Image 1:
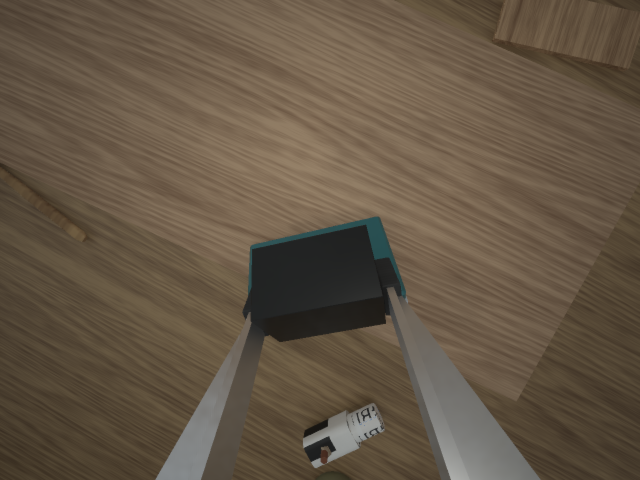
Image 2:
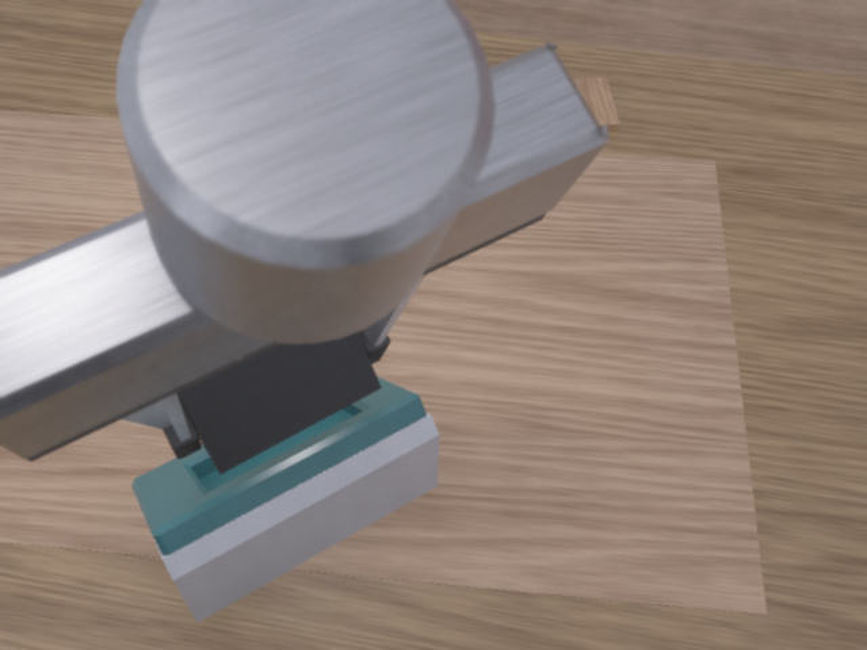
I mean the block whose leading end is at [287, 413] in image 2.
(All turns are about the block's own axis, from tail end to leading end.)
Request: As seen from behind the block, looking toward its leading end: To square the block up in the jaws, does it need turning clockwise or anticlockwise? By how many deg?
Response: 0°

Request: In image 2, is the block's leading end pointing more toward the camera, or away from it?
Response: away
